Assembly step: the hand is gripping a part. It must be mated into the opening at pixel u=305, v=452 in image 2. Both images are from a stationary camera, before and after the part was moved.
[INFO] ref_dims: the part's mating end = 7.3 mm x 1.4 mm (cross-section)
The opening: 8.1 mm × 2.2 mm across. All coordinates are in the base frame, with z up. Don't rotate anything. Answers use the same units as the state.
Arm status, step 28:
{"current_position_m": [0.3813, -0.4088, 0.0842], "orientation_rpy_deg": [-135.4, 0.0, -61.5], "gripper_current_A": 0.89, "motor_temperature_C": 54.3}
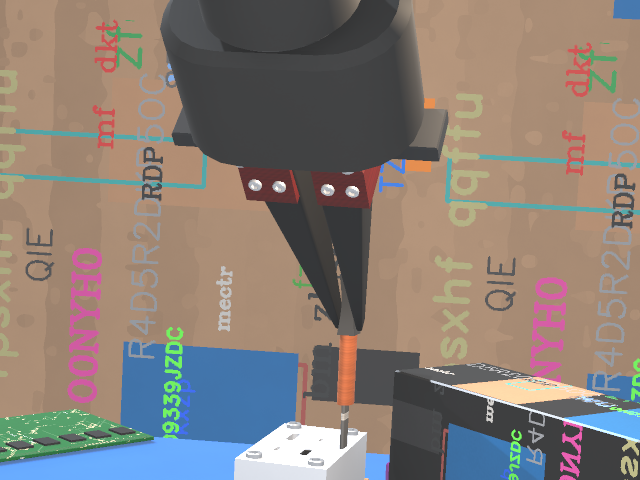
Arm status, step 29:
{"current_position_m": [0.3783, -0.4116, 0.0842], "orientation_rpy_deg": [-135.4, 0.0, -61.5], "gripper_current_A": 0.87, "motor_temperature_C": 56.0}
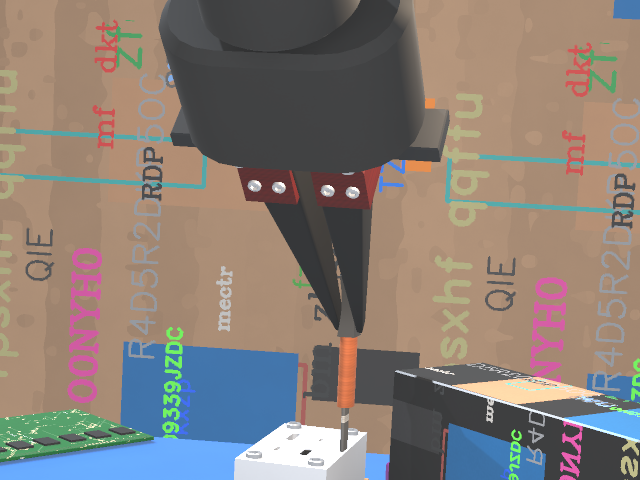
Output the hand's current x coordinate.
0.3783
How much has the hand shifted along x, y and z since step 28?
[-0.0030, -0.0028, 0.0000]
